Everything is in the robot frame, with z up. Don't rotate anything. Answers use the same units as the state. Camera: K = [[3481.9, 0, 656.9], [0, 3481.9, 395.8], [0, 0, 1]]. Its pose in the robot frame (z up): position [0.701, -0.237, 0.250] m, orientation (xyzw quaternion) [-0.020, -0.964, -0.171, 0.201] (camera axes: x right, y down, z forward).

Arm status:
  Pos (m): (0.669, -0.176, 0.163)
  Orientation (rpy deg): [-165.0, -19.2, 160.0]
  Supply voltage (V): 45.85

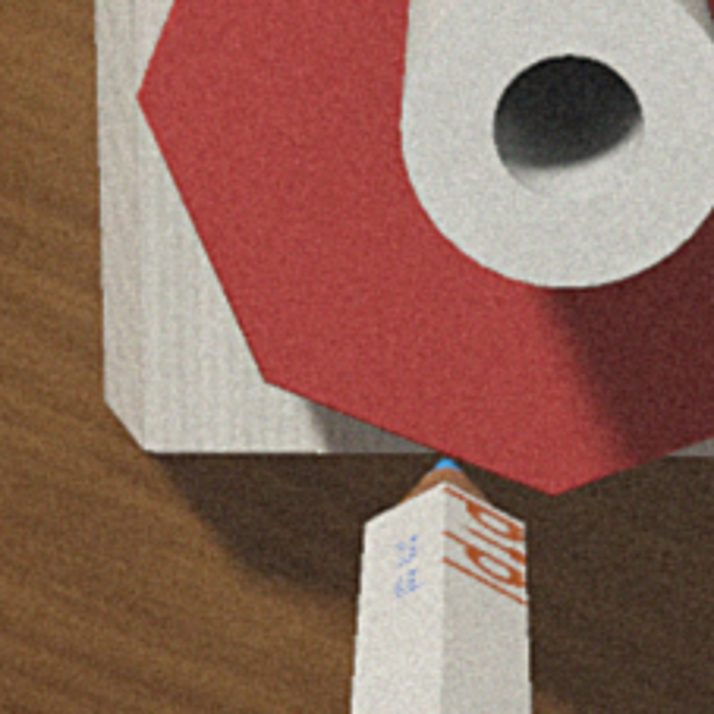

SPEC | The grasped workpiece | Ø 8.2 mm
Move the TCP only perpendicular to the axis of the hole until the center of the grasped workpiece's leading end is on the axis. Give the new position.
(0.663, -0.183, 0.165)
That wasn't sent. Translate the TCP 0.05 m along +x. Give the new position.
(0.719, -0.176, 0.163)
